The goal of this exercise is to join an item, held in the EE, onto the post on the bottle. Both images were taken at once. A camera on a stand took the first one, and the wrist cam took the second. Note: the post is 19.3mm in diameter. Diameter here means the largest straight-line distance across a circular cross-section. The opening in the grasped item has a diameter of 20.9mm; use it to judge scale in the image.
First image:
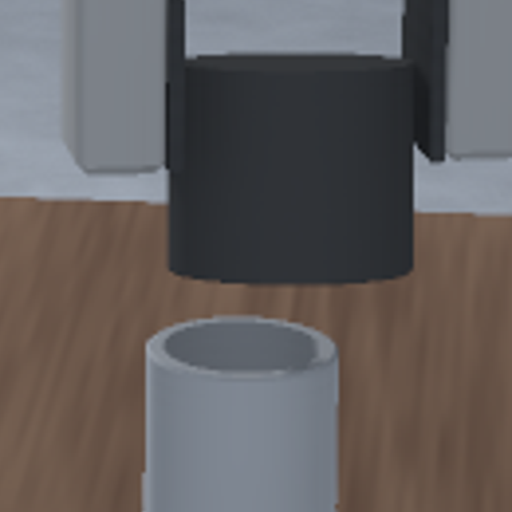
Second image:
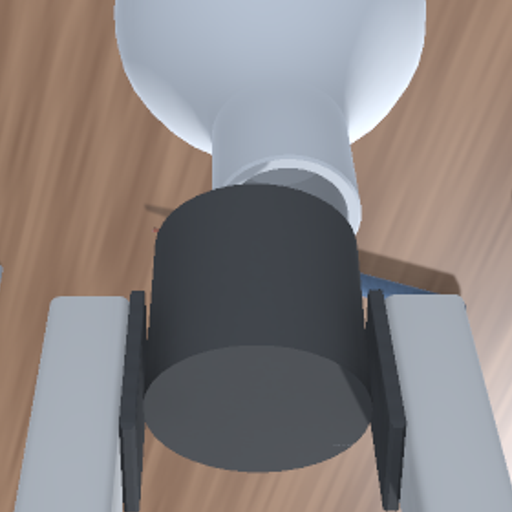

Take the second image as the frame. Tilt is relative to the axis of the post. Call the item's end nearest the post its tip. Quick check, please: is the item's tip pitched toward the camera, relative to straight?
Yes
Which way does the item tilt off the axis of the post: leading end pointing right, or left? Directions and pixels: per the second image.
right
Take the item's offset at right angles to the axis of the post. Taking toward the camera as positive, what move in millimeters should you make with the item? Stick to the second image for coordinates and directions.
-3 mm
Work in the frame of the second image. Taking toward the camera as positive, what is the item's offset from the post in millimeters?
3 mm
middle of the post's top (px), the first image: [241, 346]
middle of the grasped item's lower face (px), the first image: [290, 270]
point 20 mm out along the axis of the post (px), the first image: [244, 156]
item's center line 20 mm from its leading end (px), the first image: [289, 70]
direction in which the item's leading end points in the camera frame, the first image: [0.01, 1.00, 0.06]
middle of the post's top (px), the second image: [286, 217]
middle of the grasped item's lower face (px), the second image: [255, 249]
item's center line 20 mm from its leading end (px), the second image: [257, 405]
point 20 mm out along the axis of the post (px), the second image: [296, 336]
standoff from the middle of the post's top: 9 mm
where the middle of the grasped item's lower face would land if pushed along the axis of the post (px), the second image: [253, 201]
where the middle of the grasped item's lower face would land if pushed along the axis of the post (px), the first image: [288, 353]
